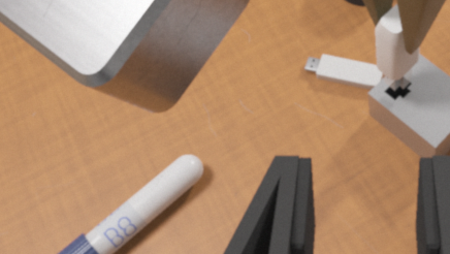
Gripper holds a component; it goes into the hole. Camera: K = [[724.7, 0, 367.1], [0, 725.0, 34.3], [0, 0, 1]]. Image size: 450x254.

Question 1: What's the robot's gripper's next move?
It's lined up and straight, so slide it straight in.
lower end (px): (397,78)
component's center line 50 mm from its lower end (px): (398,18)
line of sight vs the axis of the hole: 28 deg
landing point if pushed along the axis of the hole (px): (397,87)
